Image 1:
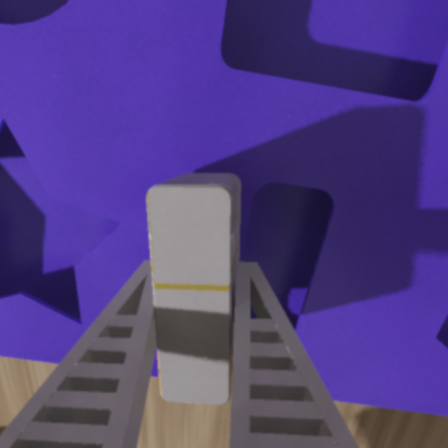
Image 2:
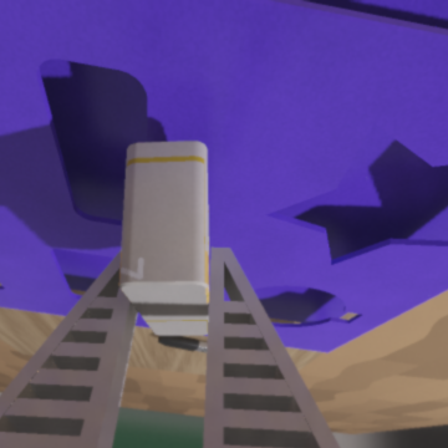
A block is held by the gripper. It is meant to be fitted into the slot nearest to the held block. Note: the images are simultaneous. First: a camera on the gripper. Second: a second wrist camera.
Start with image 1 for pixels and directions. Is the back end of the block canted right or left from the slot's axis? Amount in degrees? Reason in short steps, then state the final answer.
Leading end at x=209, y=266
20 mm back along its center line: x=198, y=293
If it were straight, that would be at x=207, y=303
The difference has a component of 7.5 px left
At about 4.72 px/mm, that's 7.5 / 4.72 = 1.6 mm
Its back end leans asin(1.6 / 20) = 5° that way, so its leading end points right
So: left, 5°
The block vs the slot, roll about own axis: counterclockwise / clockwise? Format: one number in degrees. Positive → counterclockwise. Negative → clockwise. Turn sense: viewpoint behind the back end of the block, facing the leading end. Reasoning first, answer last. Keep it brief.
Across its leading end, its midline runs from x=181, y=265 to x=237, y=267
Matched to the slot, that would run from x=182, y=261 to x=237, y=271
So it's rolled about 10° counterclockwise
So: +10
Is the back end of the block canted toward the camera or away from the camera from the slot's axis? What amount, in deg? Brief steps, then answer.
Leading end at x=209, y=266
20 mm back along its center line: x=198, y=293
If it were straight, that would be at x=207, y=303
The difference has a component of 10.8 px toward the camera
At about 4.24 px/mm, that's 10.8 / 4.24 = 2.5 mm
Its back end leans asin(2.5 / 20) = 7° that way, so its leading end points away from the camera
So: toward, 7°
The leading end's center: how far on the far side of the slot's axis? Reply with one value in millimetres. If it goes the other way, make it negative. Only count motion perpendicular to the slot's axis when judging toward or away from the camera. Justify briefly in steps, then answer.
Image 1: leading end at x=209, y=266, slot at x=274, y=279
Image 2: leading end at x=176, y=203, slot at x=103, y=165
Let g be the gap along the axis, d the offset away from image 1's camera, and s the offset to the right in image 1
s ≈ -16.6 mm
In image 1 it looks -7.6 mm out along the axis: 0.44 g + 0.89 d + 0.15 s = -7.6
In image 2 it looks 3.1 mm out along the axis: 0.78 g - 0.54 d + 0.33 s = 3.1
Solving: g = 5.2 mm, d = -8.3 mm
So: -8.3
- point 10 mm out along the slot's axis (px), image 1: x=279, y=295
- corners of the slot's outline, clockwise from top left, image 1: x=257, y=178, x=339, y=192, x=288, y=357, x=222, y=348
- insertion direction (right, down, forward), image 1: [0.02, -0.50, 0.86]
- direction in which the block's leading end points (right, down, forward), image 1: [0.12, -0.40, 0.91]
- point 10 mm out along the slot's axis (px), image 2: x=94, y=199
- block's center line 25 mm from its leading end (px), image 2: x=174, y=304
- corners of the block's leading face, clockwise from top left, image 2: x=127, y=143, x=204, y=140, x=207, y=242, x=159, y=243
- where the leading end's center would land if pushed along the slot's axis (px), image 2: x=179, y=186
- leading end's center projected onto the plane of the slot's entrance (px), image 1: x=210, y=258
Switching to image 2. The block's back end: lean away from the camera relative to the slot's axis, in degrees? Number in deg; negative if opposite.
+5
